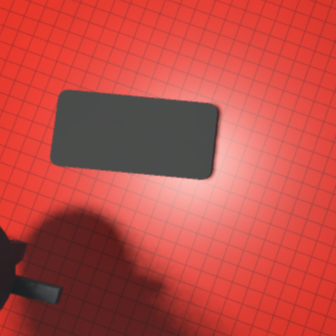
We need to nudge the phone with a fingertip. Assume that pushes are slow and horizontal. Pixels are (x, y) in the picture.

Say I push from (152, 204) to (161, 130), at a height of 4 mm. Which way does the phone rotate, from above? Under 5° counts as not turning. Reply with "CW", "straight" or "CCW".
CCW

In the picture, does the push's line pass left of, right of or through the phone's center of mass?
Right of it

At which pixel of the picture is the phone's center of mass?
(135, 134)

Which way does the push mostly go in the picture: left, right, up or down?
up
